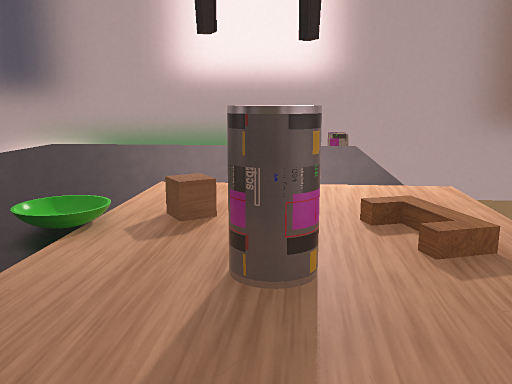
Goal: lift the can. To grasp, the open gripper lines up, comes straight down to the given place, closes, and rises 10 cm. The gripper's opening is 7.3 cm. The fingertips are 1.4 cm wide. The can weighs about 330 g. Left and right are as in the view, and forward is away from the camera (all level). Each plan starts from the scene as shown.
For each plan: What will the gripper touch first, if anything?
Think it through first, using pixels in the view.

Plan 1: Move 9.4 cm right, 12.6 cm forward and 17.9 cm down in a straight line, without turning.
Path of the gripper's tip: (260, 36) to (344, 225)
Height above the table: 17.2 cm to -0.8 cm
After 19.8 cm, a finger hits the U-shaped part at (367, 199).
Answer: The U-shaped part

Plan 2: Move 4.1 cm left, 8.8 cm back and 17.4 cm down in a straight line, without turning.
Path of the gripper's tip: (260, 36) to (194, 310)
Height above the table: 17.2 cm to -0.2 cm
After 5.7 cm, a finger hits the can at (285, 105).
Answer: The can

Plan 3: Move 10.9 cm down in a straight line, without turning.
Path of the gripper's tip: (260, 36) to (260, 182)
Height above the table: 17.2 cm to 6.3 cm
Nothing is in the way.
Answer: Nothing
